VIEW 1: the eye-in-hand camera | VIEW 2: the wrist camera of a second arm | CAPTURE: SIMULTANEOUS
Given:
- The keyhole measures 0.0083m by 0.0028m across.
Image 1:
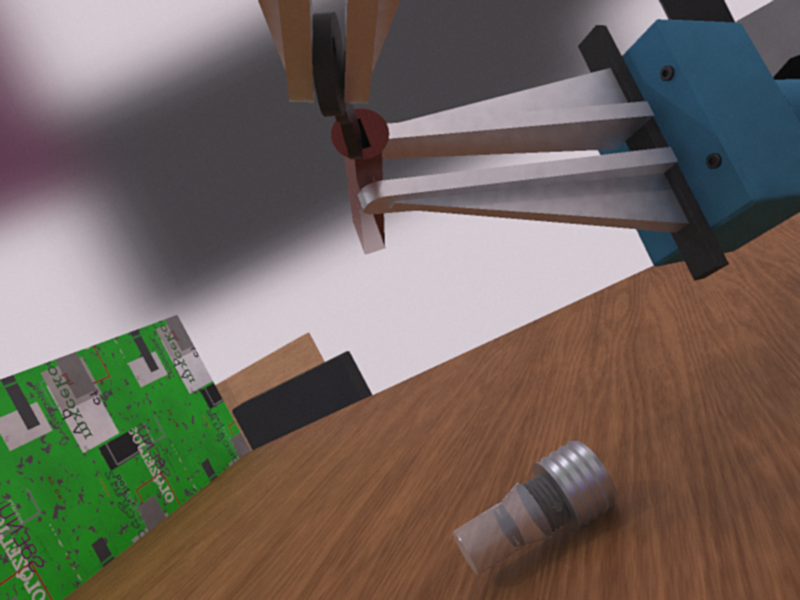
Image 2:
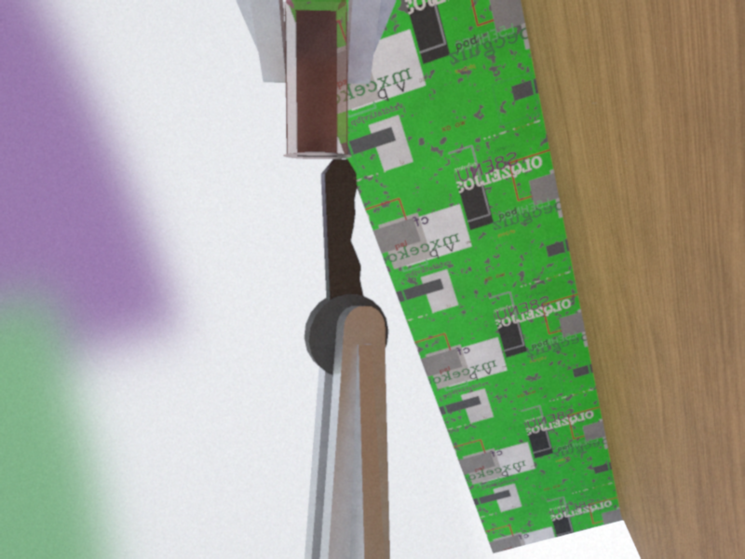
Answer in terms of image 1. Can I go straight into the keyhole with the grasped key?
Not yet. Swing the grasped key's rear end 5° to the right and 3° further from the camera, pivoting on its tip. Roll it 17° anticlockwise, as seen from its rear end. Move the grasped key 1.2 mm to the right and 5.2 mm further from the camera. Then guide it straight in.
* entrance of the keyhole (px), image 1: (360, 134)
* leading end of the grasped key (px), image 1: (357, 152)
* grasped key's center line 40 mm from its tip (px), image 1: (327, 59)
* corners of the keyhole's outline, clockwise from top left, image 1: (349, 121), (360, 118), (371, 146), (360, 150)
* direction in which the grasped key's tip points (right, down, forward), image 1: [0.08, 0.24, 0.97]
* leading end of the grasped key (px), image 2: (340, 158)
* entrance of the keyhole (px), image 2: (317, 155)
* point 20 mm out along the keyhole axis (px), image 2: (318, 252)
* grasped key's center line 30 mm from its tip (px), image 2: (345, 298)
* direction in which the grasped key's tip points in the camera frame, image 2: [-0.03, -0.98, -0.18]
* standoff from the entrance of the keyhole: 0.3 mm
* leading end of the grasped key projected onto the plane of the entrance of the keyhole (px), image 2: (340, 157)
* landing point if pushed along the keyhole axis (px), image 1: (357, 153)
